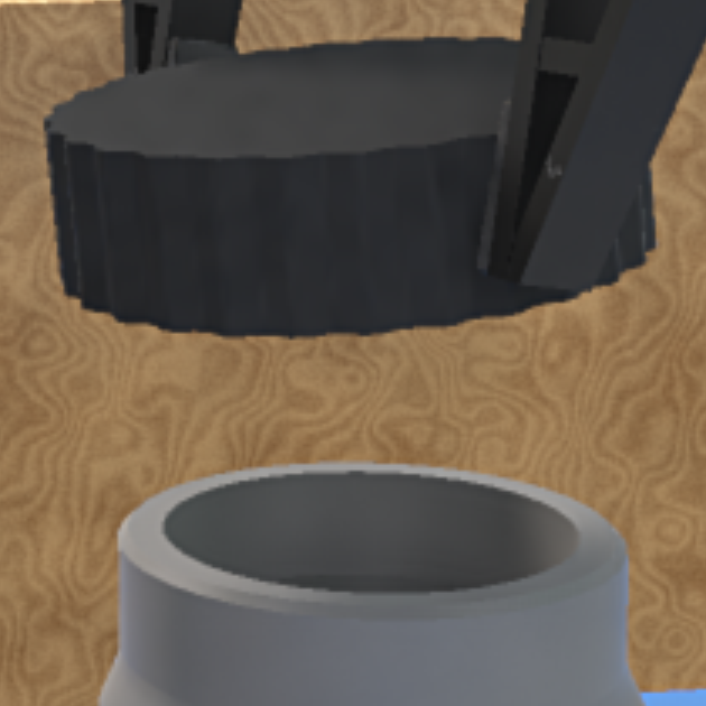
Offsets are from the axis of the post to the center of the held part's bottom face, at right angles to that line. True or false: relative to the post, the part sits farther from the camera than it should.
False
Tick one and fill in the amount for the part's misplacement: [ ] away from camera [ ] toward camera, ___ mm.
Toward camera, 5.0 mm
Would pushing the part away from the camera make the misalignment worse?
No
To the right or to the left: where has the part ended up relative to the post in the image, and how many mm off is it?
To the left, 1.3 mm
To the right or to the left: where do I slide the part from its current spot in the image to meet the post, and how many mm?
To the right, 1.3 mm
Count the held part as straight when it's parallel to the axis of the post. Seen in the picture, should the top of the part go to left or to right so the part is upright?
right
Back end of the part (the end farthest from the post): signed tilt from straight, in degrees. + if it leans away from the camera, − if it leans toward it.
-3°
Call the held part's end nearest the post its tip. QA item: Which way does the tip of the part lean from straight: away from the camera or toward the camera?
The tip leans 3° away from the camera.
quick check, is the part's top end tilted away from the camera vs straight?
no
